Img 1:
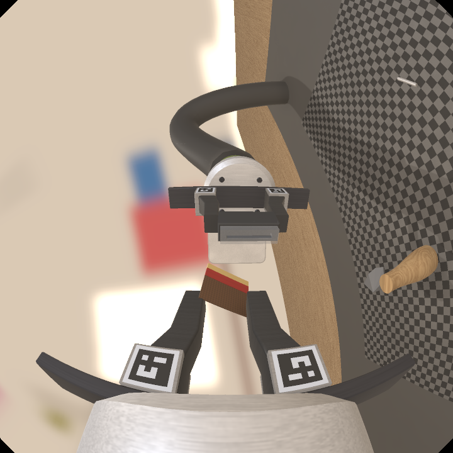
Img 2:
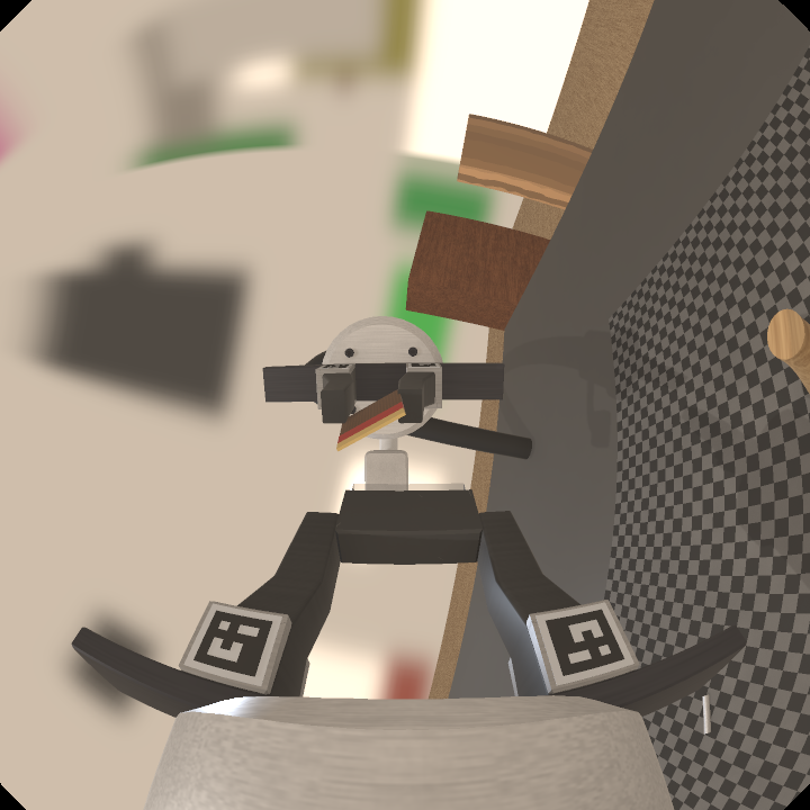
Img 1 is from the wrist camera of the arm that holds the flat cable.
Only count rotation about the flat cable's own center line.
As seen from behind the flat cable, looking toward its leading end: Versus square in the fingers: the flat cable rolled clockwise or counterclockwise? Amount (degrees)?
28° clockwise

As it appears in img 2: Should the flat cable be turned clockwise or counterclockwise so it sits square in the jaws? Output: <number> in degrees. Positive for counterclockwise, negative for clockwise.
-28
